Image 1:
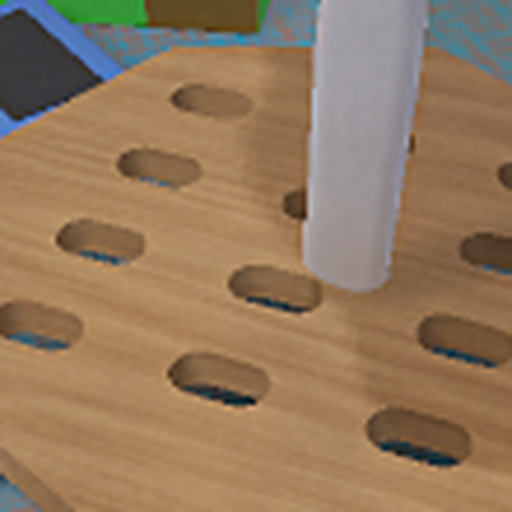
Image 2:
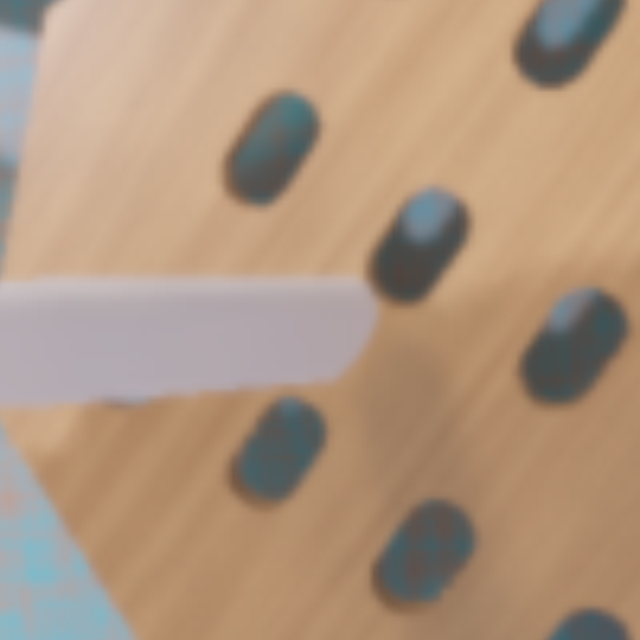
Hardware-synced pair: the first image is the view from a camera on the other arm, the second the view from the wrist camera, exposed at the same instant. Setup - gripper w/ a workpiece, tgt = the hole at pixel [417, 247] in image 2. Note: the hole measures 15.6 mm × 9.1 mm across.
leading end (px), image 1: [345, 277]
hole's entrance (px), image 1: [276, 288]
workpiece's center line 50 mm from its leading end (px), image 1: [365, 85]
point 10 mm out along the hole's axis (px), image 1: [275, 238]
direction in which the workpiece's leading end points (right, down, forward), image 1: [-0.04, 0.39, 0.92]
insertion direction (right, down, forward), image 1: [-0.01, 0.69, 0.72]
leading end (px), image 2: [356, 328]
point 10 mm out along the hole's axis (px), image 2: [405, 251]
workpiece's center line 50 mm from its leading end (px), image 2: [93, 341]
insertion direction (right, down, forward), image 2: [0.34, -0.06, 0.94]
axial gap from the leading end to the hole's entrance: 6.1 mm
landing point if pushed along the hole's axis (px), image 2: [364, 324]
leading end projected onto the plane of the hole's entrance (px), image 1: [344, 307]
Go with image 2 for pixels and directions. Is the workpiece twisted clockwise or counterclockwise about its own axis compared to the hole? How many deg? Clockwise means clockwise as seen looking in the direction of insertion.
counterclockwise, 4°
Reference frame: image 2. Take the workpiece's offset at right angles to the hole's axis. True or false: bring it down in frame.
False
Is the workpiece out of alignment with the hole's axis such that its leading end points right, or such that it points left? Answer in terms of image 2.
right
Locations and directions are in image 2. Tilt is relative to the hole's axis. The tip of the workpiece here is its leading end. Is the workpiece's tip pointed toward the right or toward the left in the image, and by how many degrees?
Toward the right, 21°
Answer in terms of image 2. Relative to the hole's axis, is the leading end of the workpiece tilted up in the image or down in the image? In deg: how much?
down, 3°
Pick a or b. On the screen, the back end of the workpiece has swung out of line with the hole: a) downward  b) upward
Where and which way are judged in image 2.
b
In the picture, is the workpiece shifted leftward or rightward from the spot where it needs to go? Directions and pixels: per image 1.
It's shifted rightward.
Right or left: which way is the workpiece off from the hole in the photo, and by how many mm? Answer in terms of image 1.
Right, 10.5 mm
